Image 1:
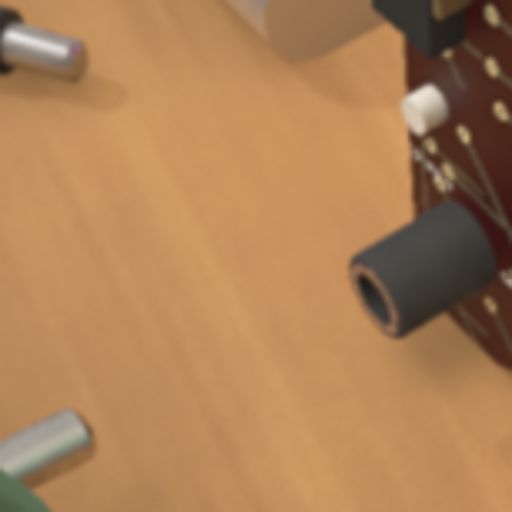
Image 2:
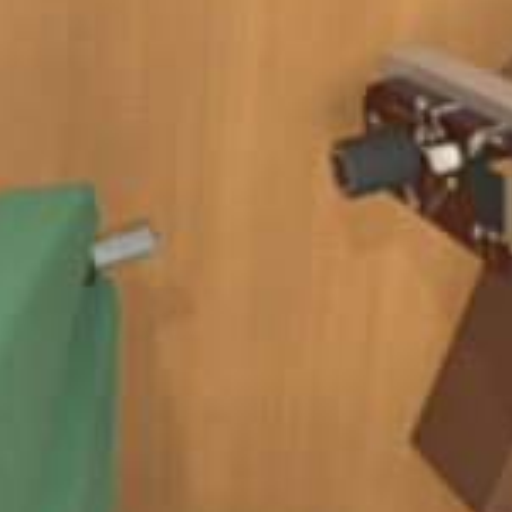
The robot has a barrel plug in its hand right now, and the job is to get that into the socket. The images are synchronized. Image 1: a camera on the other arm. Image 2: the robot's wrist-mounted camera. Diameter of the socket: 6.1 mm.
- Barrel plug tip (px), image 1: x=86, y=429
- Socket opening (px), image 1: x=374, y=299
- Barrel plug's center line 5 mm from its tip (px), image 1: x=40, y=453
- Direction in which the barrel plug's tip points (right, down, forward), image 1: [0.81, -0.48, 0.34]
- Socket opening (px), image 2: x=340, y=171
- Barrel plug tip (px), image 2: x=153, y=234
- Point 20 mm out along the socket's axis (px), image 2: x=225, y=201
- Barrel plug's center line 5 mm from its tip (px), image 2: x=122, y=244
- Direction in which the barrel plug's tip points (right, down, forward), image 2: [0.89, -0.27, 0.37]
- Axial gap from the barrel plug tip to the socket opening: 33.2 mm
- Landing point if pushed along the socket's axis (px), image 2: x=355, y=180
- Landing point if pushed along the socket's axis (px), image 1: x=369, y=262

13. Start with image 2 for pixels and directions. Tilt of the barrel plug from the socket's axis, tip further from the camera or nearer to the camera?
Further

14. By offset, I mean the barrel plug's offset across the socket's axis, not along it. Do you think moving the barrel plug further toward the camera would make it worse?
Yes

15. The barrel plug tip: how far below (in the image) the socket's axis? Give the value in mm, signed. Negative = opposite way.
2.1
